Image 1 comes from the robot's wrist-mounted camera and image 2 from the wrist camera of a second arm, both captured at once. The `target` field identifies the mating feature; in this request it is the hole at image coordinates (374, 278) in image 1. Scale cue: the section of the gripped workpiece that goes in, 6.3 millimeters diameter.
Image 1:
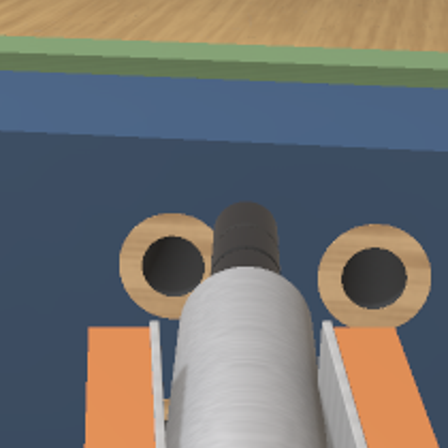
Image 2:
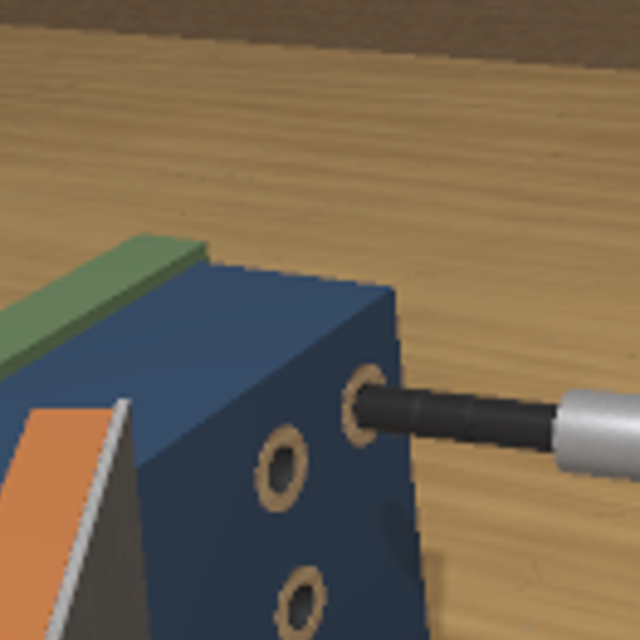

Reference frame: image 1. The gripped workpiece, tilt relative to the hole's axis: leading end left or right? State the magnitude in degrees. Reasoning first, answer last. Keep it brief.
Leading end at x=245, y=229
50 mm back along its center line: x=245, y=428
If it were straight, that would be at x=183, y=426
The difference has a component of 61.1 px right
At about 14.46 px/mm, that's 61.1 / 14.46 = 4.2 mm
Its back end leans asin(4.2 / 50) = 5° that way, so its leading end points left
=> left, 5°
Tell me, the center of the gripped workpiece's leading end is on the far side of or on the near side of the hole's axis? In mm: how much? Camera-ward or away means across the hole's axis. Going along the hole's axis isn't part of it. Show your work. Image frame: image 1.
Image 1: leading end at x=245, y=229, hole at x=374, y=278
Image 2: leading end at x=361, y=406, hole at x=364, y=405
Let g be the gap along the axis, d the offset away from image 1's camera, and s the offset to the right in image 1
s ≈ -13.8 mm
In image 1 it looks -4.9 mm out along the axis: 0.3 g + 0.94 d + 0.14 s = -4.9
In image 2 it looks -0.4 mm out along the axis: 0.86 g + 0.21 d + 0.47 s = -0.4
Solving: g = 8.5 mm, d = -5.9 mm
=> near side, 5.9 mm
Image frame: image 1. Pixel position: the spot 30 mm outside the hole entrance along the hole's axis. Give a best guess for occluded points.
x=371, y=382
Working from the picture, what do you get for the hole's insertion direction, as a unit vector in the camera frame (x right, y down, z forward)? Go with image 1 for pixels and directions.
[0.17, -0.41, 0.90]
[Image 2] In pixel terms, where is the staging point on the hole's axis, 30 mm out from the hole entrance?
x=551, y=436
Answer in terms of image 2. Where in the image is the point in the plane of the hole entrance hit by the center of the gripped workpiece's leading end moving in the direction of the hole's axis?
x=309, y=397
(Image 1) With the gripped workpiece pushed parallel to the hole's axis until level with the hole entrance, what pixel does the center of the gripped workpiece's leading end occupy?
x=252, y=207
